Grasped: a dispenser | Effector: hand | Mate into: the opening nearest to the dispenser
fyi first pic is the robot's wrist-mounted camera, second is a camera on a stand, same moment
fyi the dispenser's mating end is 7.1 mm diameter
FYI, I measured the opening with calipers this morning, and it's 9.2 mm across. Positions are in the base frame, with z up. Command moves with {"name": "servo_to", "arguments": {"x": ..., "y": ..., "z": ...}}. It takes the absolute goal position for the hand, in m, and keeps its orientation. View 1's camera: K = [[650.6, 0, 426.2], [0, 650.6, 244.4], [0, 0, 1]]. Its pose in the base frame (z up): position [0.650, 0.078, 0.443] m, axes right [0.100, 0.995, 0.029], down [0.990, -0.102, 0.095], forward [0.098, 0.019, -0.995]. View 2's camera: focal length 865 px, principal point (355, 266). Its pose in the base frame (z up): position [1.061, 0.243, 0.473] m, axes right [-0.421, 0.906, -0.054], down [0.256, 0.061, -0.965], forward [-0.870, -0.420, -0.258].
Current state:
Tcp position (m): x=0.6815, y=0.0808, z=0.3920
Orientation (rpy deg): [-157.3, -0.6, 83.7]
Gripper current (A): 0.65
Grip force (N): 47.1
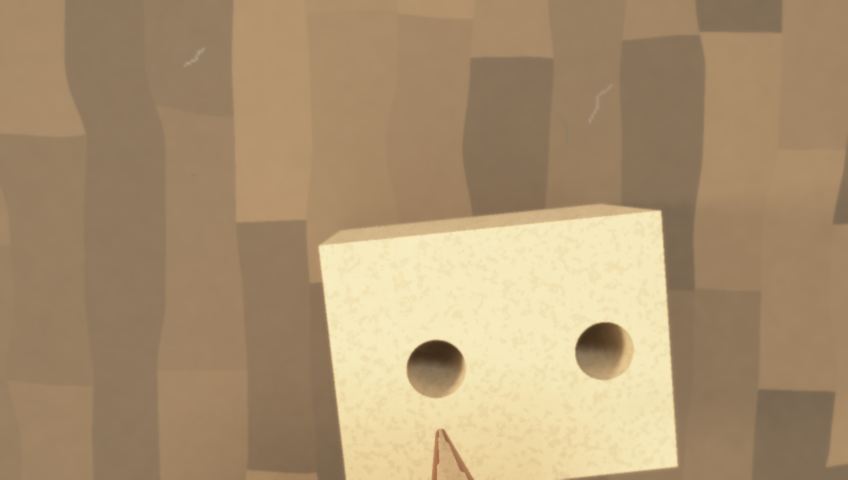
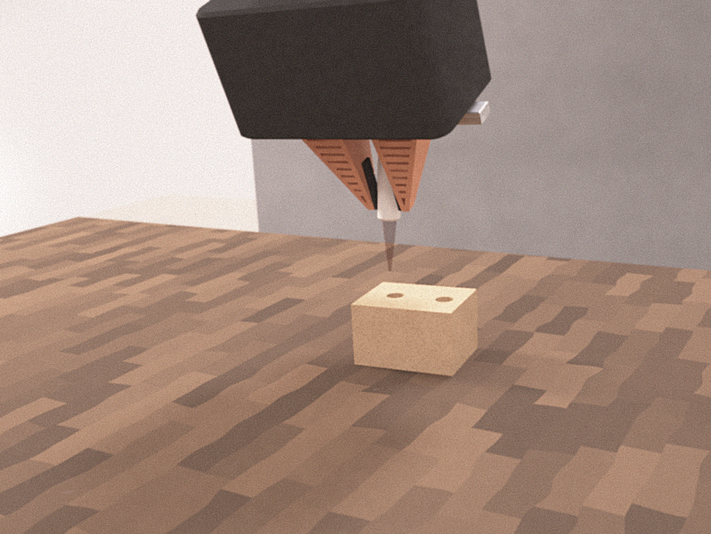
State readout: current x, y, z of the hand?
x=0.6815, y=0.0808, z=0.3920
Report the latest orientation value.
[-157.3, -0.6, 83.7]
